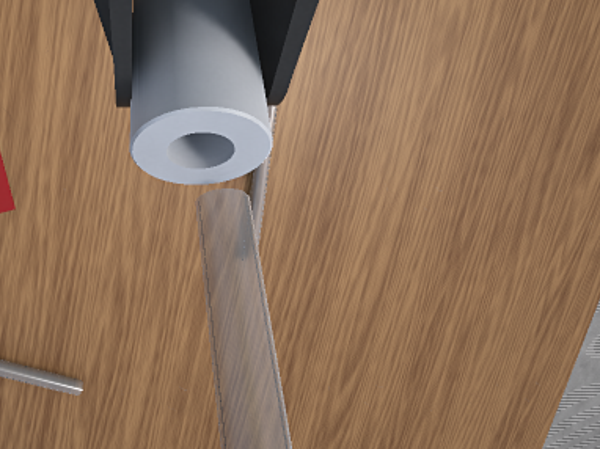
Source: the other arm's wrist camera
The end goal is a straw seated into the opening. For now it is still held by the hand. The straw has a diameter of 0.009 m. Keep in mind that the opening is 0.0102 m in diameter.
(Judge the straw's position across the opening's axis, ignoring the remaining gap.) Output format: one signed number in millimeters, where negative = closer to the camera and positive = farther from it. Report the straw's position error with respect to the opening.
13
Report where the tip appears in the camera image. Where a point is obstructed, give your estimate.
[222, 201]
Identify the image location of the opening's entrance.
[200, 151]
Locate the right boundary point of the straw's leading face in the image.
[249, 198]
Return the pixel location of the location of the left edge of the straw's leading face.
[195, 203]
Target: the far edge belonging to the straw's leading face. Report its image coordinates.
[223, 212]
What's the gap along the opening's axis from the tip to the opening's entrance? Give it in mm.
2 mm
